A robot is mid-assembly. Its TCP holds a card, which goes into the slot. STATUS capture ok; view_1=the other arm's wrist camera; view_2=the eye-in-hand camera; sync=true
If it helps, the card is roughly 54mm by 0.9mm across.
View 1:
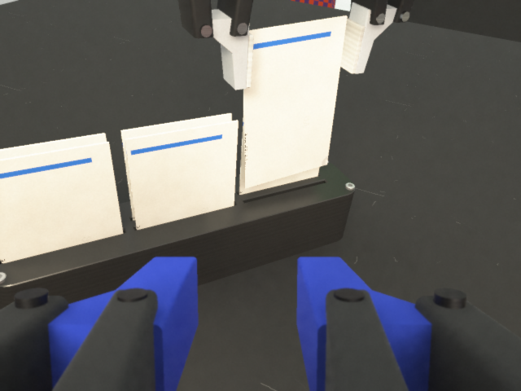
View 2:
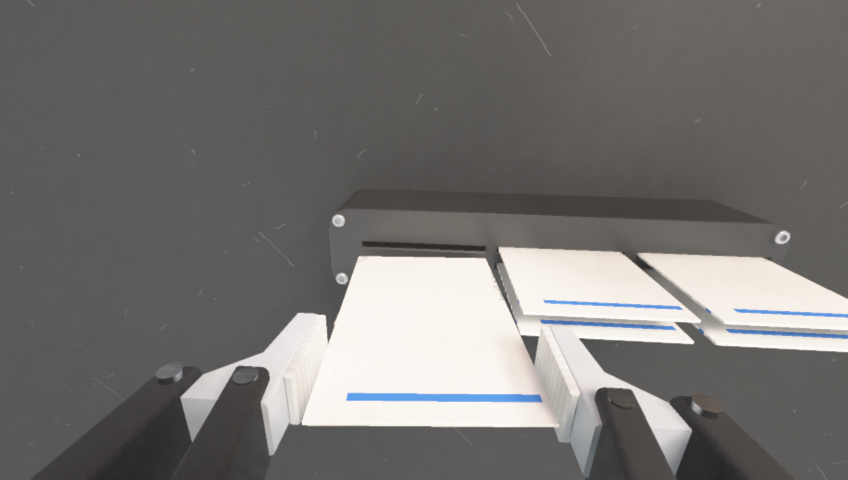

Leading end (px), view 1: (287, 176)
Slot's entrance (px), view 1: (286, 190)
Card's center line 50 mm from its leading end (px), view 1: (292, 96)
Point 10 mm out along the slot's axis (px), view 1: (288, 176)
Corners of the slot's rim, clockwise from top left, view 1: (242, 199), (324, 179), (326, 181), (244, 202)
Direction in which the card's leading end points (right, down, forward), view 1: [-0.01, 0.77, 0.63]
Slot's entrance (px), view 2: (423, 247)
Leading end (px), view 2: (422, 258)
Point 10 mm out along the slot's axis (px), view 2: (422, 256)
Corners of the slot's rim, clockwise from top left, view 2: (362, 242), (485, 247), (485, 252), (362, 247)
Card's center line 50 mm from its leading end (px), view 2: (426, 325)
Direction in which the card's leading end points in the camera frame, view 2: [-0.01, -0.35, 0.94]
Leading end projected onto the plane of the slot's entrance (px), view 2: (423, 249)
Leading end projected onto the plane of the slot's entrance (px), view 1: (285, 189)

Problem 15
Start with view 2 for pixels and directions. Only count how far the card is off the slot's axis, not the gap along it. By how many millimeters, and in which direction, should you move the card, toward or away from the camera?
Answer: 1.2 mm toward the camera

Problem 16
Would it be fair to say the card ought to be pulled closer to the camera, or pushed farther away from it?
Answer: pulled

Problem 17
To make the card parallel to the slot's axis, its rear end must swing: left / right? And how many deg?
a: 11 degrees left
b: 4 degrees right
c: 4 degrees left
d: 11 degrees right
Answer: c

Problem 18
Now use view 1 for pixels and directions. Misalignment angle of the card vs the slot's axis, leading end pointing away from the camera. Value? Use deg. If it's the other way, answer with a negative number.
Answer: 2

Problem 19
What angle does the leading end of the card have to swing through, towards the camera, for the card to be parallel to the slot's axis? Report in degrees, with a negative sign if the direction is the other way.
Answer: 2

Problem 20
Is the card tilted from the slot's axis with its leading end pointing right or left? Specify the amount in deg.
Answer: Right, 3 degrees
